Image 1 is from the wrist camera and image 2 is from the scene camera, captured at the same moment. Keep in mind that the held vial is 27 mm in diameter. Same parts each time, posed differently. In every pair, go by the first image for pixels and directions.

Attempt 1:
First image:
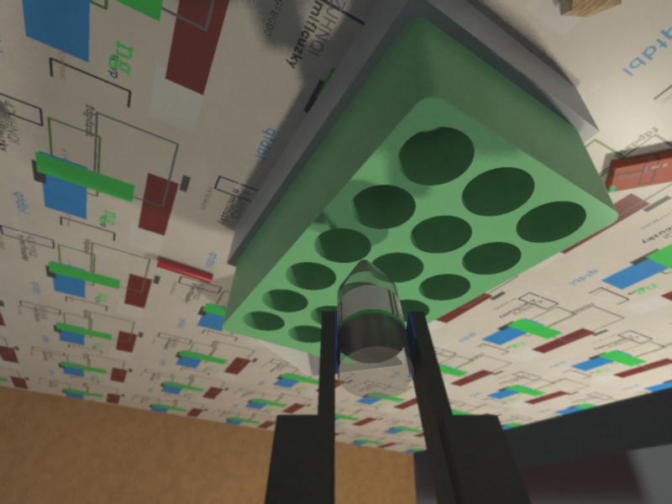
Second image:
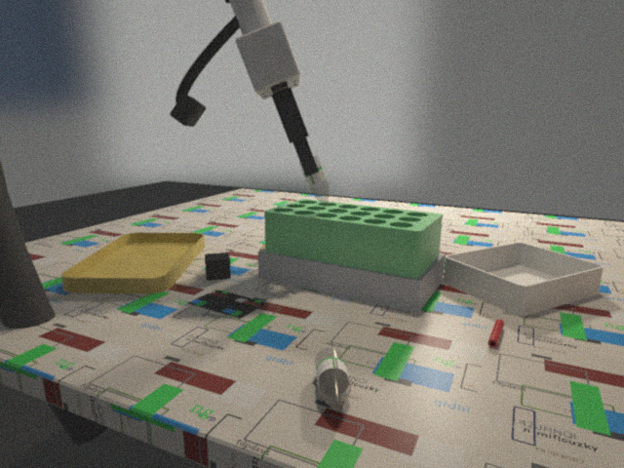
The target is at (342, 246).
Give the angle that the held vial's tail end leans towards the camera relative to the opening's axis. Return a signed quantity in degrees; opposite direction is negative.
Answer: 21.2
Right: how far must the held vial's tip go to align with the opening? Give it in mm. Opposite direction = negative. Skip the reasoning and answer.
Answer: -11.2
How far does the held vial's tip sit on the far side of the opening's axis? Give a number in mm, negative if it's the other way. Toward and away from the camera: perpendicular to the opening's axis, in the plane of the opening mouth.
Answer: -0.2

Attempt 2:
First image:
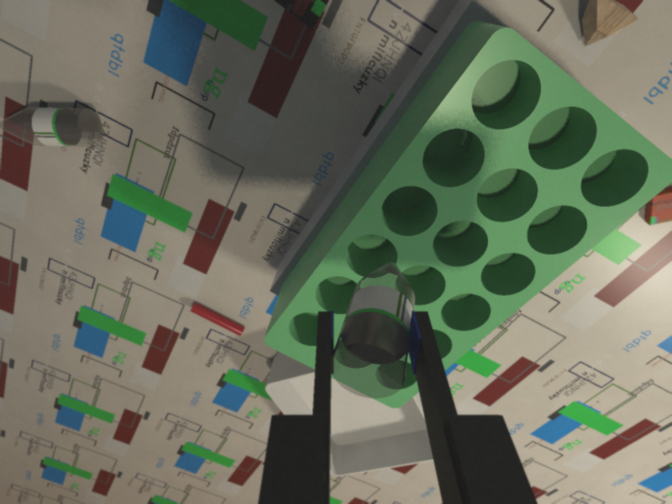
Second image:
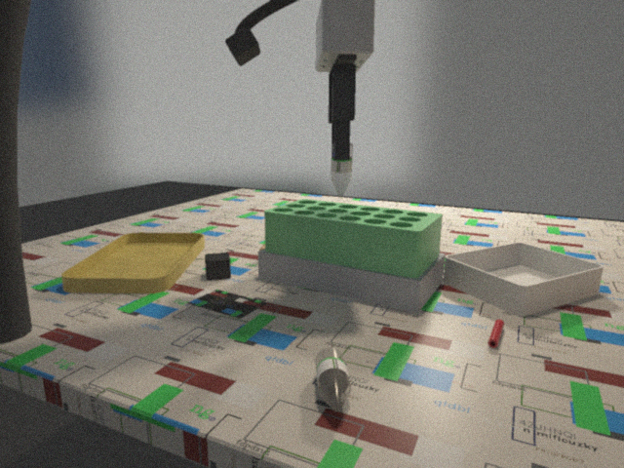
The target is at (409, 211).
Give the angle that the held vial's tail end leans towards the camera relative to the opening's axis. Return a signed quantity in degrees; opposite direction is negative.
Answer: 1.8
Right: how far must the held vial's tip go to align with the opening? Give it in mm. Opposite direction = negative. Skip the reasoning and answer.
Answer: 11.6
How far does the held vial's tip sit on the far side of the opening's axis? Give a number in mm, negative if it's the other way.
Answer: 15.5

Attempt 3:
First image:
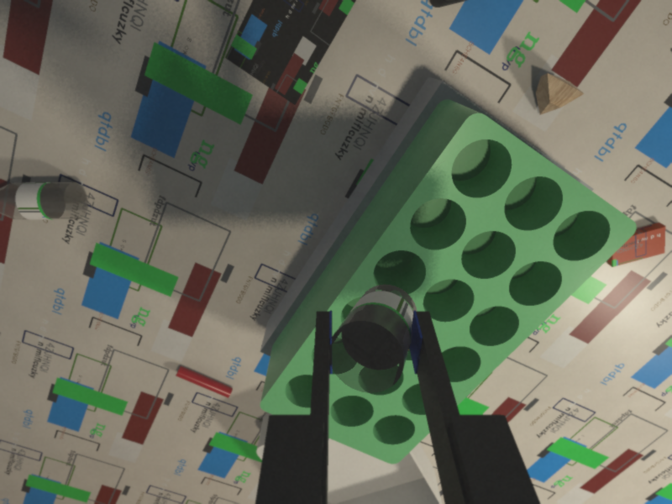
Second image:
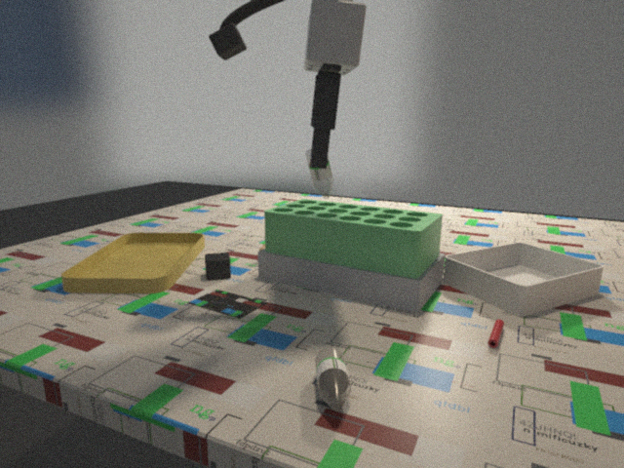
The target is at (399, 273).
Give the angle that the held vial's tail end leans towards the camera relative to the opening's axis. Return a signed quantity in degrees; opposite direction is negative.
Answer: 18.1
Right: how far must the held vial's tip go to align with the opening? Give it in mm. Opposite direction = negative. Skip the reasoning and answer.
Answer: 5.4
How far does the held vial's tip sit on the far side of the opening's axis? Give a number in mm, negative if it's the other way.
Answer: -2.4
